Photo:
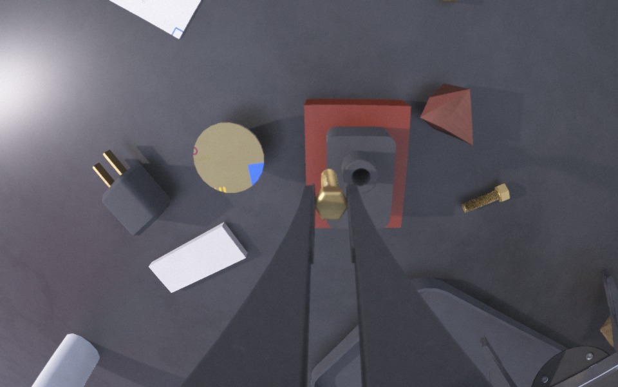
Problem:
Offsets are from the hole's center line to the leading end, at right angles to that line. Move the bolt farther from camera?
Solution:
Yes
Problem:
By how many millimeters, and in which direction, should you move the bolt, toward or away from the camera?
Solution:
3 mm away from the camera
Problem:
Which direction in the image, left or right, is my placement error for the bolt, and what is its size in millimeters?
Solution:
Left, 12 mm
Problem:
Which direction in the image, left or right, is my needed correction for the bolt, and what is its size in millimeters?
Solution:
Right, 12 mm
